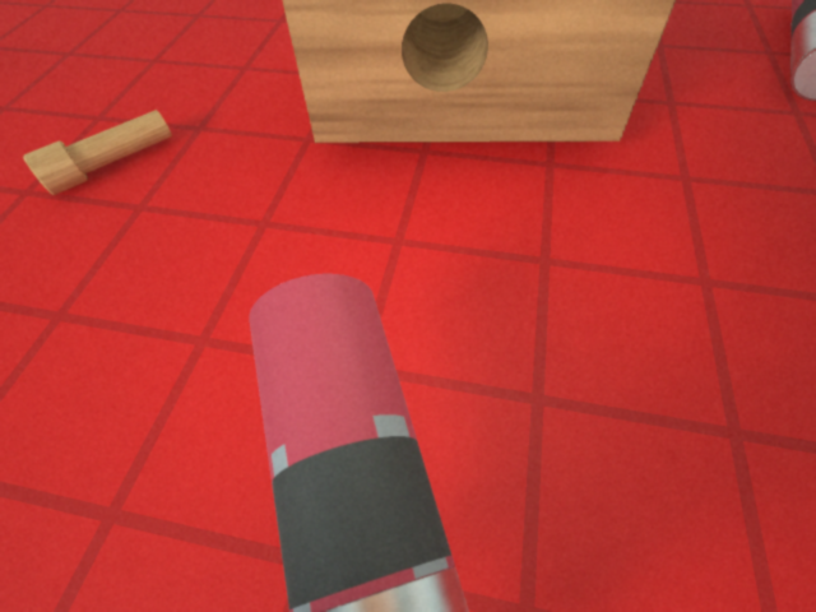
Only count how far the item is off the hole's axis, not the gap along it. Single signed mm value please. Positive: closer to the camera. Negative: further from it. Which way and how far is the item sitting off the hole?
-6.3

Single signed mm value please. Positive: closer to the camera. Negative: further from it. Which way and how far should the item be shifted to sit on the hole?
6.3

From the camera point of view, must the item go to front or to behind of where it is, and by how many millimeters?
To front, 6.3 mm

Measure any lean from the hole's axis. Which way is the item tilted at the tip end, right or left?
Left

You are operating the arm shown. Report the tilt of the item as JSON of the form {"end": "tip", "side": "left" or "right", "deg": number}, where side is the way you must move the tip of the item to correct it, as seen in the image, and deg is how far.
{"end": "tip", "side": "right", "deg": 19}

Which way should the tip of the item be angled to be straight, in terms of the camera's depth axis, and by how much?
Away from the camera, 2°

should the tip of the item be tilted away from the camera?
yes

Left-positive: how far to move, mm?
-22.0 mm

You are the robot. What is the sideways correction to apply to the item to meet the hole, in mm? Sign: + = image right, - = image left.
+22.0 mm
